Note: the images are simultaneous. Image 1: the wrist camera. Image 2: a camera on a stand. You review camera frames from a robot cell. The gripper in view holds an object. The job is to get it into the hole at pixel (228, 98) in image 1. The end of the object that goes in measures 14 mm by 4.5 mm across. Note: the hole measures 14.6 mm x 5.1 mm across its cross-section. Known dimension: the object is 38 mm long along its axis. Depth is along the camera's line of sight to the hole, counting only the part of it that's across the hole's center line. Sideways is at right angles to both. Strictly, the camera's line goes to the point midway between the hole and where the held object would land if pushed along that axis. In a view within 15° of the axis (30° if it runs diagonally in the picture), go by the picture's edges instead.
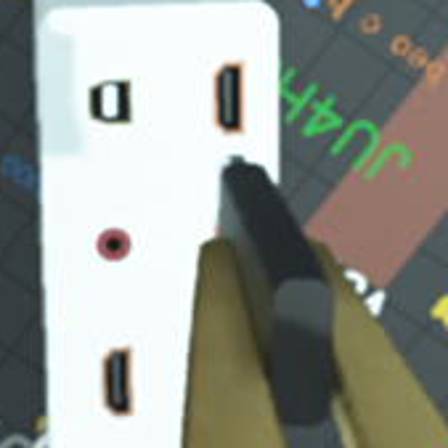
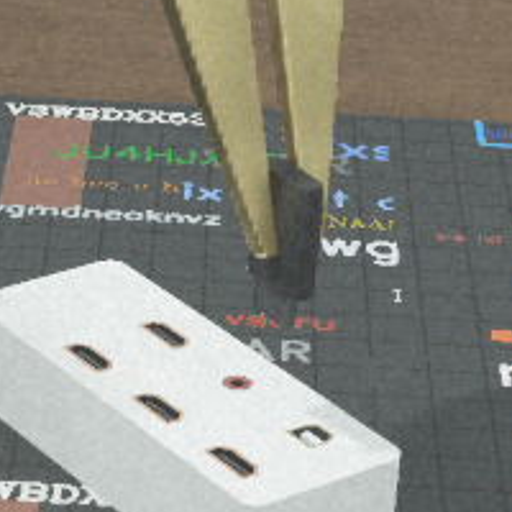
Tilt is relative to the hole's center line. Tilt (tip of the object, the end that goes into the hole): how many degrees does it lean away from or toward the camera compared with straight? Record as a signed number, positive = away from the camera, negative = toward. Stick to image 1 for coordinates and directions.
2°

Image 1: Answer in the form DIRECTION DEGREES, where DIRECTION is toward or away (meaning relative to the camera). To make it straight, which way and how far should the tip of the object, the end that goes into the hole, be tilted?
toward 2

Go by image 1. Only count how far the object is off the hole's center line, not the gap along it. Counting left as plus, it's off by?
8.9 mm

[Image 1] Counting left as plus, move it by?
-8.9 mm

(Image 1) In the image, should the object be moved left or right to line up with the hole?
Right
